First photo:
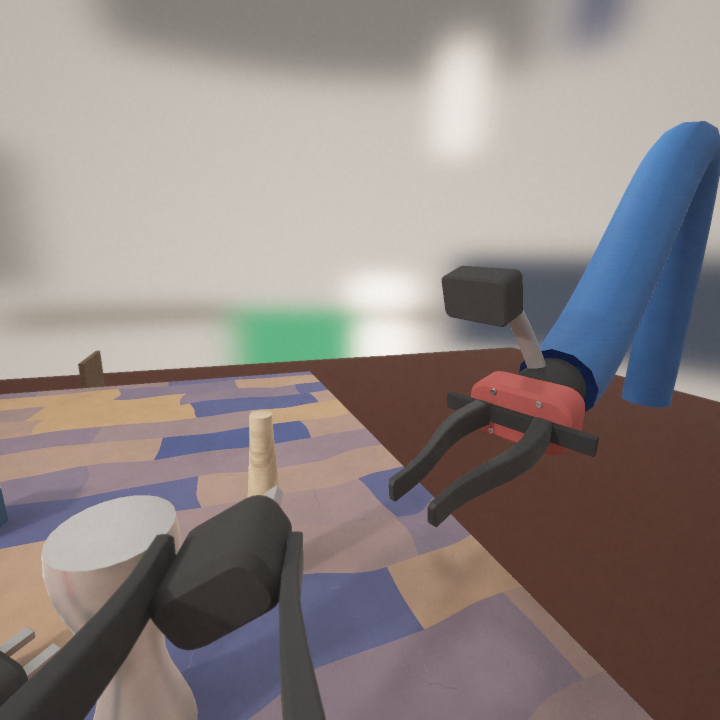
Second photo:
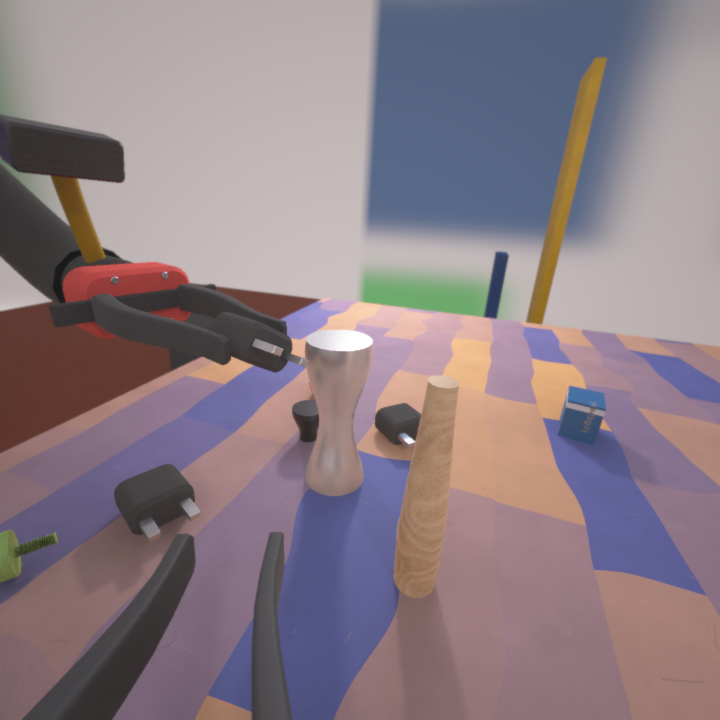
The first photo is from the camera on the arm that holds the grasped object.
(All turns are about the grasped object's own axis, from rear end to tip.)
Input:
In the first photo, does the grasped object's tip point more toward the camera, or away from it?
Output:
away
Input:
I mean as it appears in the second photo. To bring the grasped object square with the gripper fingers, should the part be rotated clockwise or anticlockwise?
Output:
anticlockwise
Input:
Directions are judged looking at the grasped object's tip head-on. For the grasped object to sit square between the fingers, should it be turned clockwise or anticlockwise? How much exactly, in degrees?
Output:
32° anticlockwise
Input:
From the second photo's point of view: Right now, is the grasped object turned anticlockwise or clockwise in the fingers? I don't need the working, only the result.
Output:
clockwise
